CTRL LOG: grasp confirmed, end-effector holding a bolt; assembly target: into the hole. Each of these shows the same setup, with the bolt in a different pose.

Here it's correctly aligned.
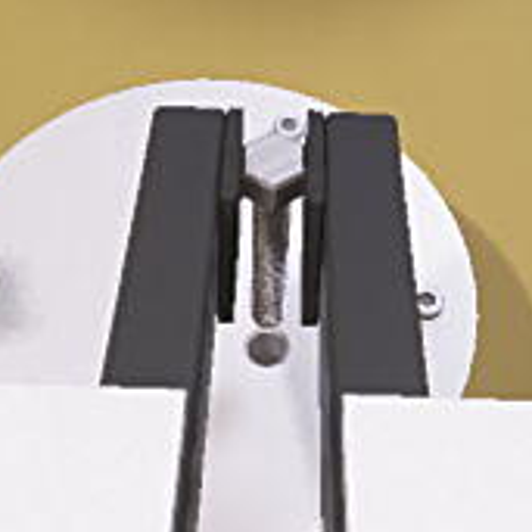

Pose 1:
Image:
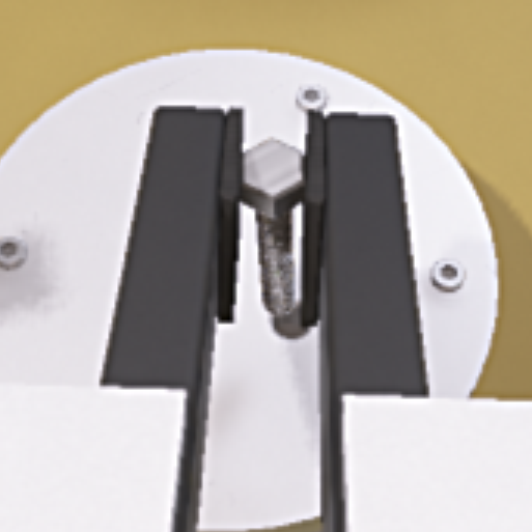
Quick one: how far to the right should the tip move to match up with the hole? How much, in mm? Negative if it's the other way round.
2.0
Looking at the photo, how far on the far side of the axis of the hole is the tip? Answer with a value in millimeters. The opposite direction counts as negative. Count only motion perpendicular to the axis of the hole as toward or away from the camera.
-2.2

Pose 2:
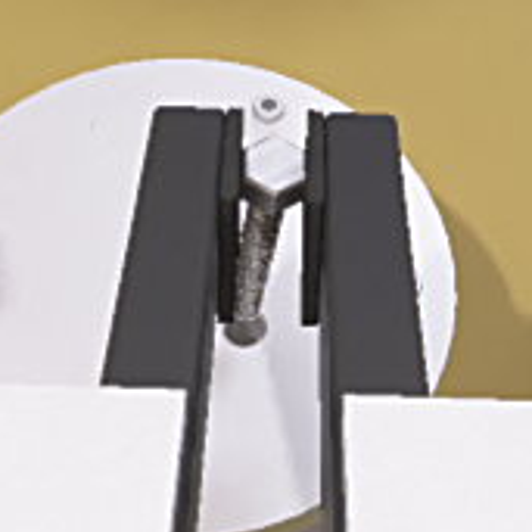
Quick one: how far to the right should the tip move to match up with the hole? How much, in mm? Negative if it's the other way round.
0.0
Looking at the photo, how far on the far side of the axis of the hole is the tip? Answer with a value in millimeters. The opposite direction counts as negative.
0.0

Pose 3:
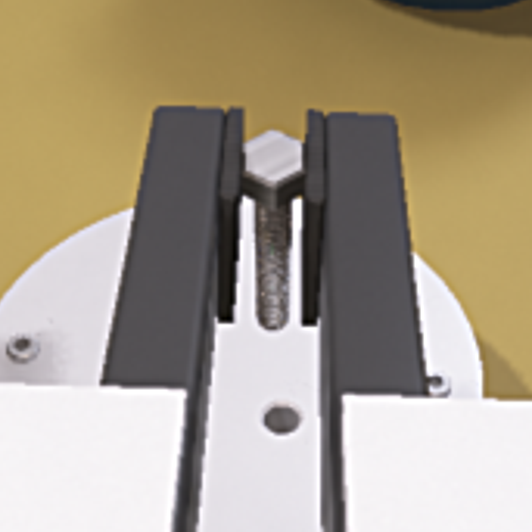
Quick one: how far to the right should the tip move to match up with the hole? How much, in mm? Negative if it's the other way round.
1.4
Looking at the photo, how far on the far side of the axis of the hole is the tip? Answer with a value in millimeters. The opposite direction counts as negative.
-4.1

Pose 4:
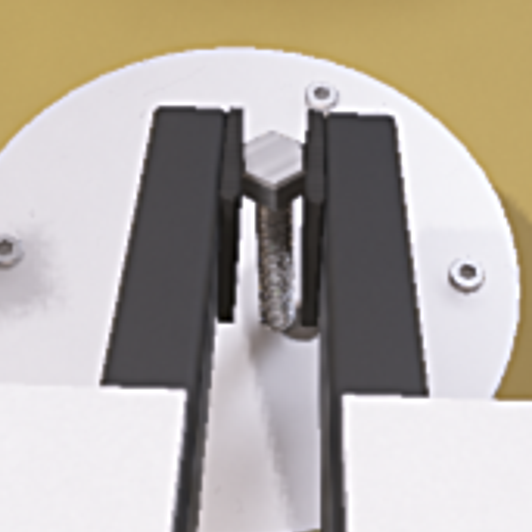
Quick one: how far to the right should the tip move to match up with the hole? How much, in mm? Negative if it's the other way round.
3.6
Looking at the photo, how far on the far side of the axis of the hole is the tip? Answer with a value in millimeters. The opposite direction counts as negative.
0.4

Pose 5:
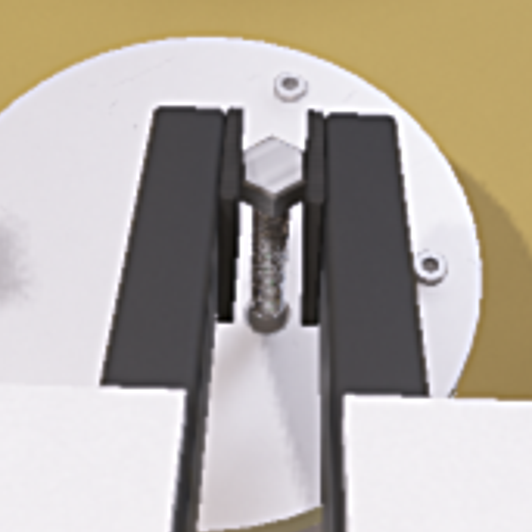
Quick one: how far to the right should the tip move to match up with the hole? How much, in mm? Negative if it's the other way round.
0.0
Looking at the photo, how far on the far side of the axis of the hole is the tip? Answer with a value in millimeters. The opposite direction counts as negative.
0.0

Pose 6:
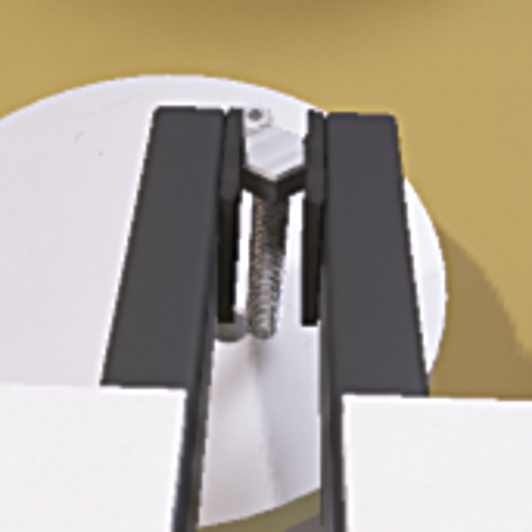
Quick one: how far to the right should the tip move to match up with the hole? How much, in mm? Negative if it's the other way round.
-4.7
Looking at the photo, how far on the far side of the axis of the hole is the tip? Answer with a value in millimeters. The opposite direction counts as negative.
-2.1

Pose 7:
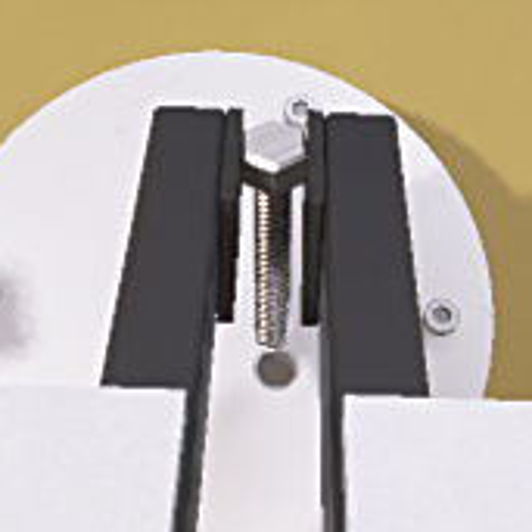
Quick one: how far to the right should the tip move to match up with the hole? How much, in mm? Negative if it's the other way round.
0.7
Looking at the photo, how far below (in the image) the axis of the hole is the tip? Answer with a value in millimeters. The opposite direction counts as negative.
-2.2
